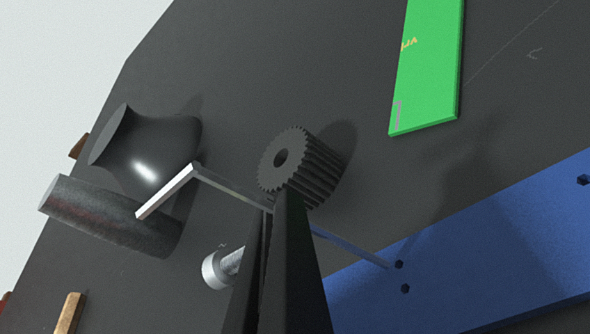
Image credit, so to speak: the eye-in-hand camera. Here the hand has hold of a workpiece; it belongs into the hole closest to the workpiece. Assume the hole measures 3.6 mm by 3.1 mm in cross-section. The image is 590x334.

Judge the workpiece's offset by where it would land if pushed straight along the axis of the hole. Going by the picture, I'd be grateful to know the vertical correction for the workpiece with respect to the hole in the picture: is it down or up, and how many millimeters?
Up, 2 mm
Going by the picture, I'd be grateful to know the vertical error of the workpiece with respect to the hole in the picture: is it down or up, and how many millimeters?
Down, 2 mm
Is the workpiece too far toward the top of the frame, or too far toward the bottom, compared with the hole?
Too far toward the bottom
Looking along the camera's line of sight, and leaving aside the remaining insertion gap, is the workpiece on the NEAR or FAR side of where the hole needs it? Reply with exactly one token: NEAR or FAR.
FAR
